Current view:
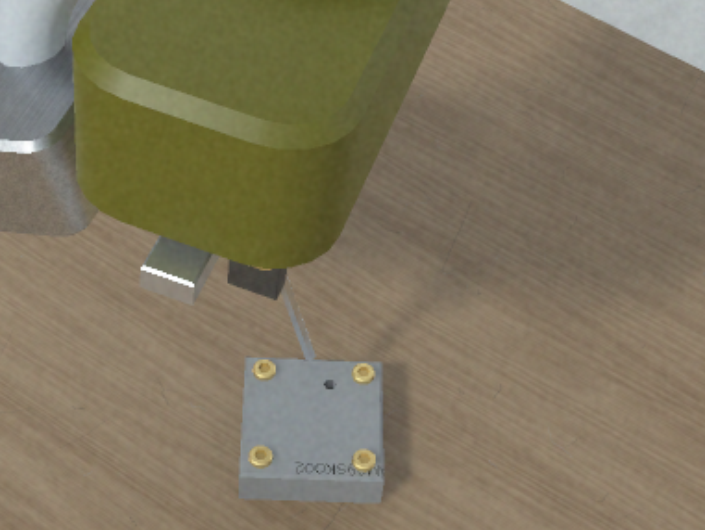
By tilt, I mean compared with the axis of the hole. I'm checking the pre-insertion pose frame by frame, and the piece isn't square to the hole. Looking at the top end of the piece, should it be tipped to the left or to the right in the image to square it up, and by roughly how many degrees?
To the right, about 13°

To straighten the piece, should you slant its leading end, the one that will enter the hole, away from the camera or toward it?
toward

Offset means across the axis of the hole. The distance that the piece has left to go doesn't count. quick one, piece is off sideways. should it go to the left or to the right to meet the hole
to the right

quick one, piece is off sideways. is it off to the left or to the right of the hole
to the left
